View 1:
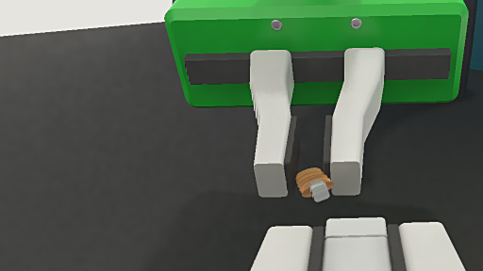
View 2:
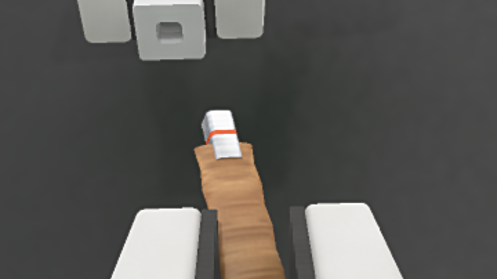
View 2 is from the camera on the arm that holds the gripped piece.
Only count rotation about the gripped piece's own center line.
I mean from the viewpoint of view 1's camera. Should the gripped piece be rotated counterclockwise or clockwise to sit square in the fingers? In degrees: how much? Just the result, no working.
clockwise, 17°
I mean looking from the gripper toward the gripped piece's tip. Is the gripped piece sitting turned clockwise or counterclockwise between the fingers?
clockwise
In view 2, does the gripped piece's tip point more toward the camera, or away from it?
away
